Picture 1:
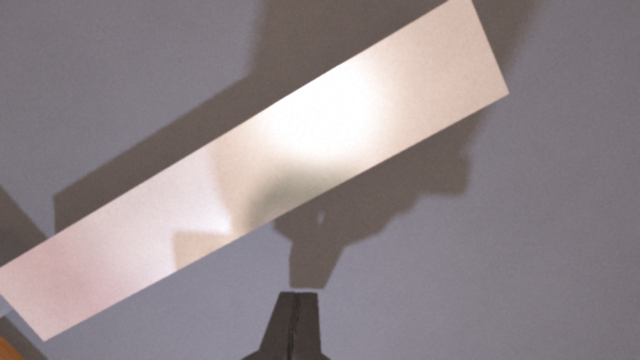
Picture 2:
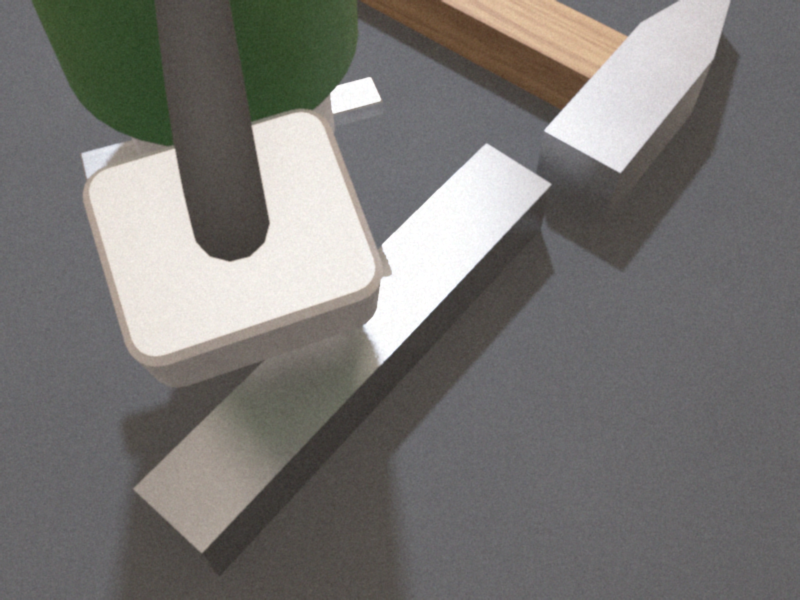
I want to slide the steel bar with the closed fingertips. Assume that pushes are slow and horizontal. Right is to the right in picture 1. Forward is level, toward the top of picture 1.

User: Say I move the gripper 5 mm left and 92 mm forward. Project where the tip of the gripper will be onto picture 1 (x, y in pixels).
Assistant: (277, 44)

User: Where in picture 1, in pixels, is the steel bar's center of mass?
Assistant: (234, 182)

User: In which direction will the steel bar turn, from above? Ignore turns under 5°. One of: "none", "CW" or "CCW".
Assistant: CCW
